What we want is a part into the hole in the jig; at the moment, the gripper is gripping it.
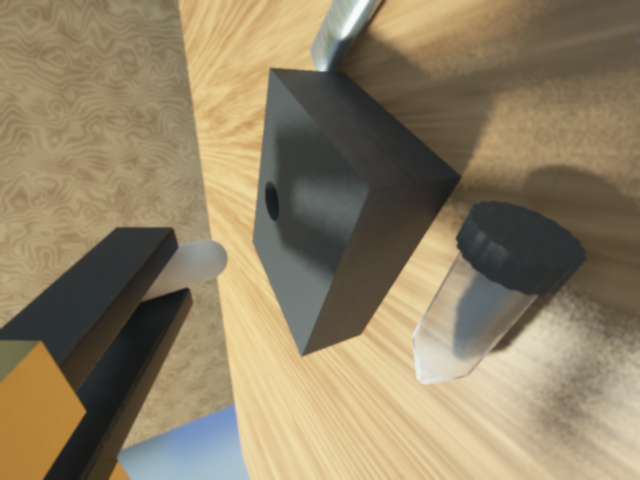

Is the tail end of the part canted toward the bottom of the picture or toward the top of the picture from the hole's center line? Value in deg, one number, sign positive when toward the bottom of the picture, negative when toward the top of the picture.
6
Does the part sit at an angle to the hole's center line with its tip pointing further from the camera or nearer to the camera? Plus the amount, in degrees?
further, 1°
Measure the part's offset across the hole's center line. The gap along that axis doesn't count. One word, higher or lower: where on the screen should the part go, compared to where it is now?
higher
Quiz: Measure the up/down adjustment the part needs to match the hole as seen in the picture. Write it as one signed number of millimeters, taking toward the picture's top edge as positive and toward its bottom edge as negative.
+17 mm
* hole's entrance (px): (271, 201)
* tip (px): (226, 253)
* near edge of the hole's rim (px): (278, 198)
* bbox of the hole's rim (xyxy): [264, 180, 279, 221]
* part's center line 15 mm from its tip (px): (185, 265)
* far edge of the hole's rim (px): (265, 203)
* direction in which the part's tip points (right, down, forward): [0.85, -0.27, 0.45]
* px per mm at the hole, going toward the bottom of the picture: 2.5
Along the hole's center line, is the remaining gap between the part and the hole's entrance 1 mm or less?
no
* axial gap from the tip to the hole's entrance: 21 mm
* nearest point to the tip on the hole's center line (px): (219, 207)
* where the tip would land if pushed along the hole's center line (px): (277, 243)
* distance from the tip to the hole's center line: 17 mm
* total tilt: 6°
